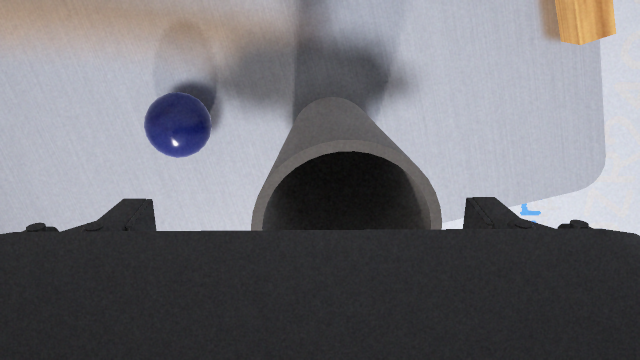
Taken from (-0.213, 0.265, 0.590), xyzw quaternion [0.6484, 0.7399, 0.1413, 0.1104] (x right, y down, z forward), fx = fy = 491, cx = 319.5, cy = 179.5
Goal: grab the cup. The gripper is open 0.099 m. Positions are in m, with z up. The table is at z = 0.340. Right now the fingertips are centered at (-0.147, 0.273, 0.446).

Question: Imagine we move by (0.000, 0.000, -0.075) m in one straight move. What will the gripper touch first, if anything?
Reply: The cup

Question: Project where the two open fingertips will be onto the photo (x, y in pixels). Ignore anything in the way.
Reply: (202, 148) and (416, 148)

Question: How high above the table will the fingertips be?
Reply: 0.032 m

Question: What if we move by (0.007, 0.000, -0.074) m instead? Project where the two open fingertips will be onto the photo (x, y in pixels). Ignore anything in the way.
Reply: (201, 163) and (413, 163)

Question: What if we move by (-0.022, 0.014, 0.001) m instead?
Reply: (203, 157) and (526, 156)

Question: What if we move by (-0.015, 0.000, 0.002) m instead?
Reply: (154, 173) and (477, 172)

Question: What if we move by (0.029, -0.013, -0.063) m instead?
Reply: (165, 213) and (380, 211)

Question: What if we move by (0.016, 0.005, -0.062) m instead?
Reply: (206, 192) and (426, 191)

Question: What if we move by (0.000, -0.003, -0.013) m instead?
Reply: (157, 200) and (444, 199)

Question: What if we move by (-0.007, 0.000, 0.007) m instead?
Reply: (148, 207) and (476, 205)

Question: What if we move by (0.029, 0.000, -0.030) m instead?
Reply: (175, 252) and (424, 250)
